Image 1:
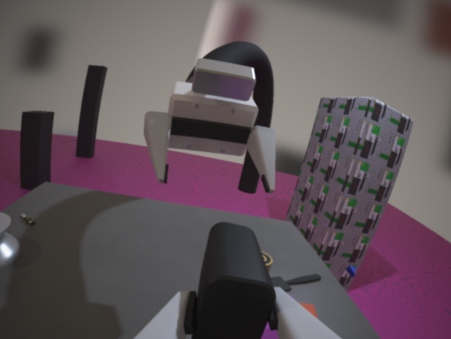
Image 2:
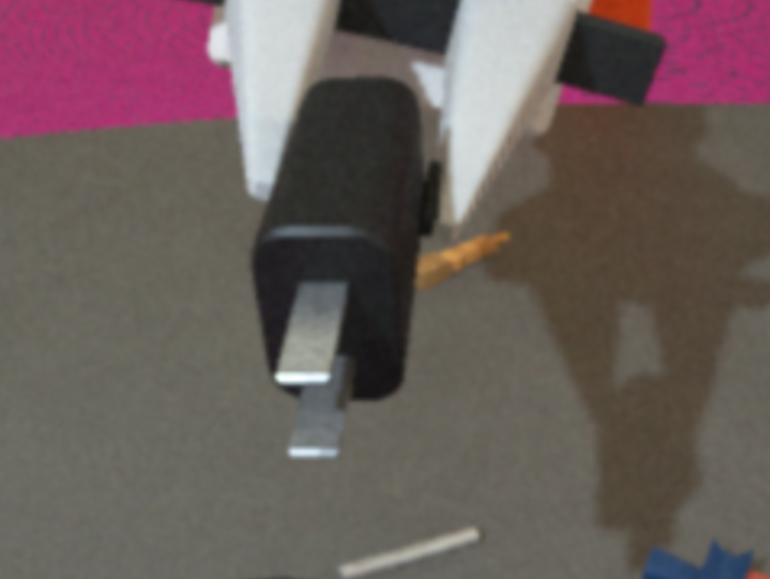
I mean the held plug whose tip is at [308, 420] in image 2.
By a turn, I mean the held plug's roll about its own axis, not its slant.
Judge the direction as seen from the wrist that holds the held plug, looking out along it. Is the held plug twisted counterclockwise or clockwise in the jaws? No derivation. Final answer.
Clockwise
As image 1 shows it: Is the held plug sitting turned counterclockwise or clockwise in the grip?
Clockwise
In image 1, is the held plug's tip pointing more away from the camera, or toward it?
Away
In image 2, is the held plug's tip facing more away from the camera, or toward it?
Toward
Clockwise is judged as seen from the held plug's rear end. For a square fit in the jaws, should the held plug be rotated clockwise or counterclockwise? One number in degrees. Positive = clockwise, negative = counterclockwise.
-15.5
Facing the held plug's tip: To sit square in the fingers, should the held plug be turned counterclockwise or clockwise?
Clockwise
